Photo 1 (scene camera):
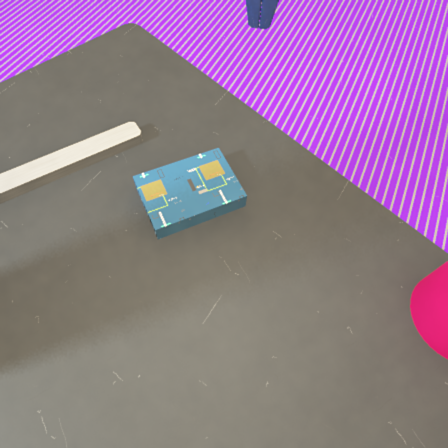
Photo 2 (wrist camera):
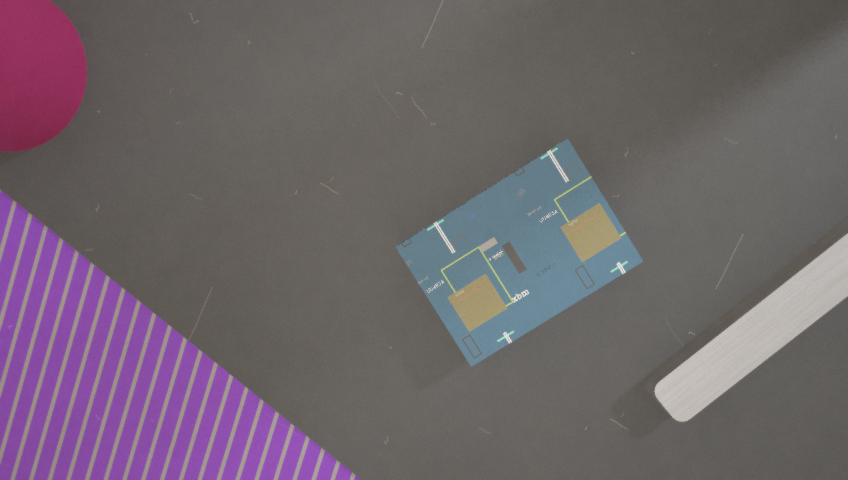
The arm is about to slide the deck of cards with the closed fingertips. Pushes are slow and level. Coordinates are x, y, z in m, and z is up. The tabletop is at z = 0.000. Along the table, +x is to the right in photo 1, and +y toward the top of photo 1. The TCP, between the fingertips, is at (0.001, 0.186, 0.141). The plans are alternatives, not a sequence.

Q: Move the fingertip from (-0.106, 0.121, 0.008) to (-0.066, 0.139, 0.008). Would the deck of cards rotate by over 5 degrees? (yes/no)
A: no

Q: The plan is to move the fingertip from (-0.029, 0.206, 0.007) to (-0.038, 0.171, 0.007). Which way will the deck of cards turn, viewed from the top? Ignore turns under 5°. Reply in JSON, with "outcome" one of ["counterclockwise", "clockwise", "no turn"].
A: {"outcome": "clockwise"}

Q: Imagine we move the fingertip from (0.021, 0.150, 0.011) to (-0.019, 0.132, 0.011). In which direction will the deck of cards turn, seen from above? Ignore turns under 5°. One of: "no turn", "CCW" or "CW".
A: CW

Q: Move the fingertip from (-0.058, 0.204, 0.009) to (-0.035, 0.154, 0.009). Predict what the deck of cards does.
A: It slides, and turns clockwise by about 30° (seen from above).

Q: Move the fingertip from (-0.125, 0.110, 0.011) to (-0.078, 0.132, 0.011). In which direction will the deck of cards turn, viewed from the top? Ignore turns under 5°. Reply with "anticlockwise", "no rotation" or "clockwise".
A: no rotation

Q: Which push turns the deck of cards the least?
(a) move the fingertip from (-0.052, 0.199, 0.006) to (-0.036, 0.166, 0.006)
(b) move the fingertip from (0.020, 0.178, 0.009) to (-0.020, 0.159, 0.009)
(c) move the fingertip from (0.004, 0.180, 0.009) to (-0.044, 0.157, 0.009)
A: (b)

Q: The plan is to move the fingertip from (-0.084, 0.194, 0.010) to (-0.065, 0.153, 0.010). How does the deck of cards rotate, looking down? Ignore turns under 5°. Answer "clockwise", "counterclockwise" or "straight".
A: counterclockwise

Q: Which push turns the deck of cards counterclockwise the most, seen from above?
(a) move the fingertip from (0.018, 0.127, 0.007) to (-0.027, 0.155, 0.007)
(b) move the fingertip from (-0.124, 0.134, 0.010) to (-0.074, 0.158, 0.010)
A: (a)

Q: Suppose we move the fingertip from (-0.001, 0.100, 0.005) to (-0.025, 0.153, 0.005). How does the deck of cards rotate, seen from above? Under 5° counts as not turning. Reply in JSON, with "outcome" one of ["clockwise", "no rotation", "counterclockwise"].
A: {"outcome": "counterclockwise"}
